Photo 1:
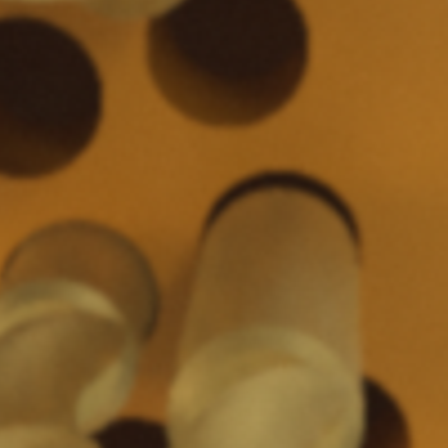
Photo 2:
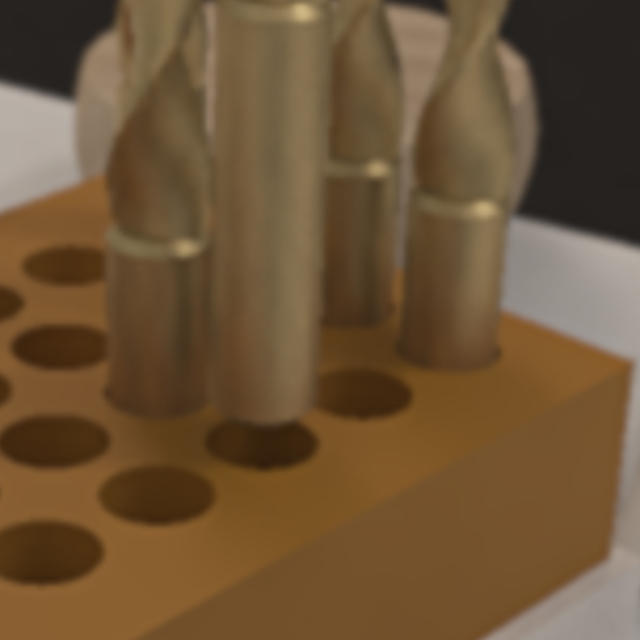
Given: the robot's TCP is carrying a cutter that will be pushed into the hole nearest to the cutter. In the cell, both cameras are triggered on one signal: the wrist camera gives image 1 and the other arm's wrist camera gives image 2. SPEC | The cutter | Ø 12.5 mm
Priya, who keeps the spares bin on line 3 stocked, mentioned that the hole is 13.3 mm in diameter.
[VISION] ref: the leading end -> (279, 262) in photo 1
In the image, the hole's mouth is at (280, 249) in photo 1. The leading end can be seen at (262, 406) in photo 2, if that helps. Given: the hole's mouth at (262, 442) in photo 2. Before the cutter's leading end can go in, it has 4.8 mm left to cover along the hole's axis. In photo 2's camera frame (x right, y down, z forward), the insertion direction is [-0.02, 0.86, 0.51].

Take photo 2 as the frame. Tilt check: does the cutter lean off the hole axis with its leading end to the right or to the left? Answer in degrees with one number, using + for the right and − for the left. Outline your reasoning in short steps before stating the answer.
Leading end at (262, 406)
30 mm back along its center line: (270, 163)
If it were straight, that would be at (269, 162)
The difference has a component of 0.3 px to the right
At about 9.22 px/mm, that's 0.3 / 9.22 = 0.0 mm
Its rear end leans asin(0.0 / 30) = 0° that way
Final answer: 0
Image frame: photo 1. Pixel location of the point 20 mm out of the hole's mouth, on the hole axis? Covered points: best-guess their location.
(274, 304)
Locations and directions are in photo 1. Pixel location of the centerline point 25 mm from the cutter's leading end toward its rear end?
(272, 336)
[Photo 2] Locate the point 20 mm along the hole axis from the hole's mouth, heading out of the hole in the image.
(266, 286)
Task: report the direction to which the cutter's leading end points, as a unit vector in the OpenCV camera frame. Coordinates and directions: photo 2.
[-0.02, 0.86, 0.51]
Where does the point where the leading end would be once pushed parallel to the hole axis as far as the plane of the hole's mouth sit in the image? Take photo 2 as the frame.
(261, 442)
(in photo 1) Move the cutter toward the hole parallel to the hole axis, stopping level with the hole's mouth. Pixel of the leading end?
(280, 250)
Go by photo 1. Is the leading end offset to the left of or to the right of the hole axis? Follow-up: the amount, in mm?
0.0 mm
